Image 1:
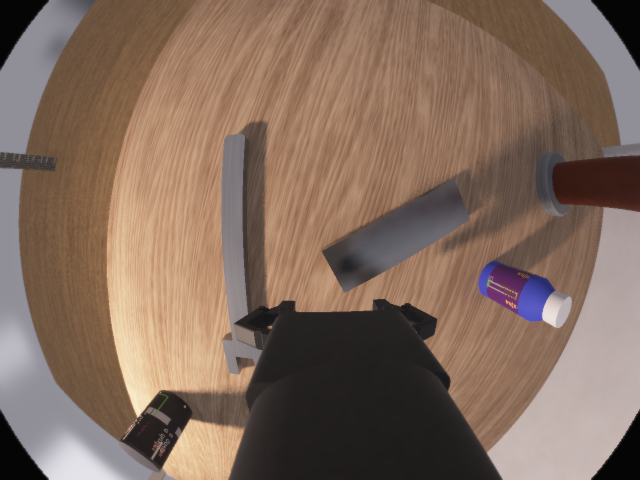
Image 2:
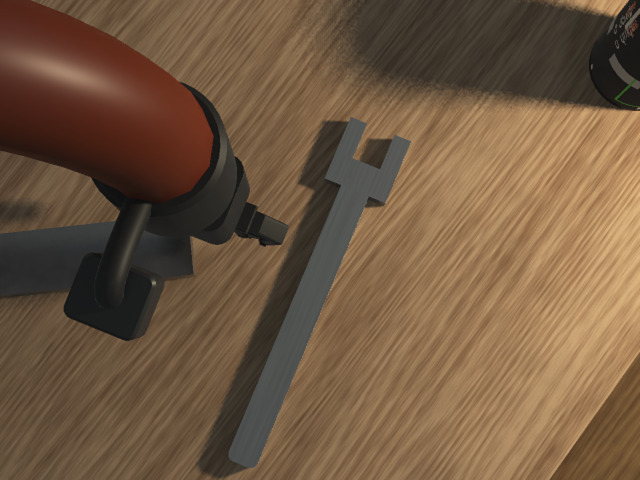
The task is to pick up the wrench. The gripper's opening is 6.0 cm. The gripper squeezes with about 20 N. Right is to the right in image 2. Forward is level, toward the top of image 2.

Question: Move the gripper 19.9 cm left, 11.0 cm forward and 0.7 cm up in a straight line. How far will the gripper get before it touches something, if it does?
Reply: About 11.1 cm
